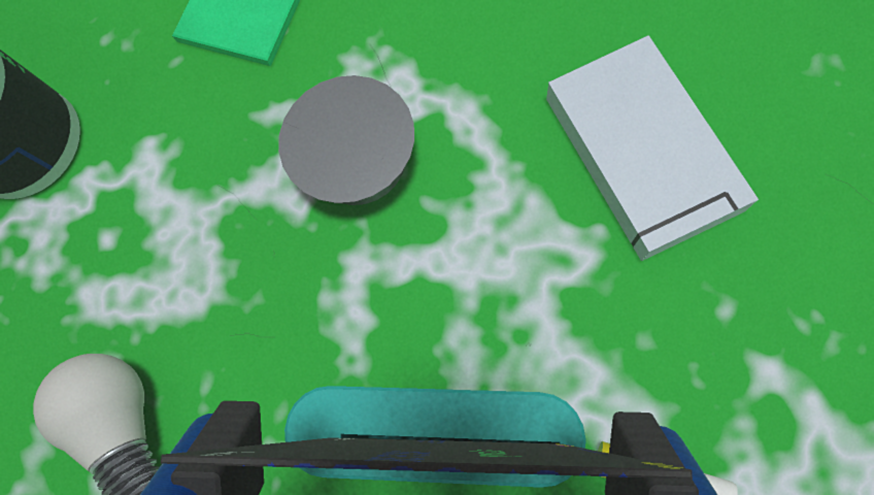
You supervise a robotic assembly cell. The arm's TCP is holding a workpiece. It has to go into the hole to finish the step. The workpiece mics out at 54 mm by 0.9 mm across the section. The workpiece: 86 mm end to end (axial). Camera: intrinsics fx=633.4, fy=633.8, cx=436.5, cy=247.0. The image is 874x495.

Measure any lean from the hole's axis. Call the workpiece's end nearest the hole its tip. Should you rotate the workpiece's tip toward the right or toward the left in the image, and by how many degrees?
Toward the right, 3.5°
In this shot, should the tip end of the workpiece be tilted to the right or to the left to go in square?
It should be tilted to the right.
